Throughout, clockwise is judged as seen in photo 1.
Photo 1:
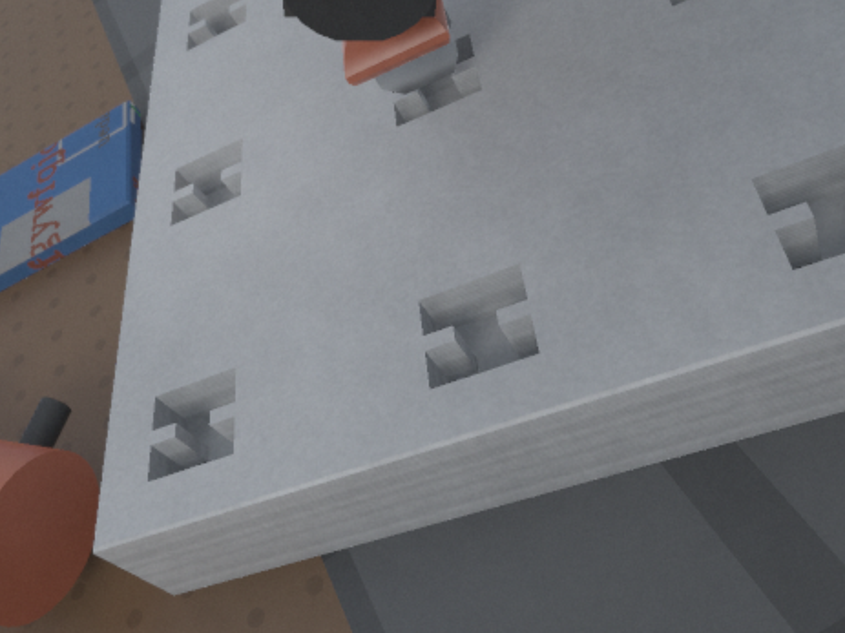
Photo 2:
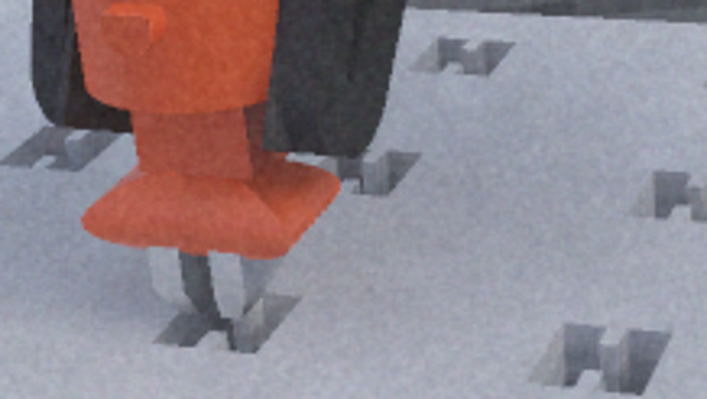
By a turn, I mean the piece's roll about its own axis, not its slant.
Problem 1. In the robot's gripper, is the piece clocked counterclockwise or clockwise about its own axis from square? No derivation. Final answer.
Counterclockwise
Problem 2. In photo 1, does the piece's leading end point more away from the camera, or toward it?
Away
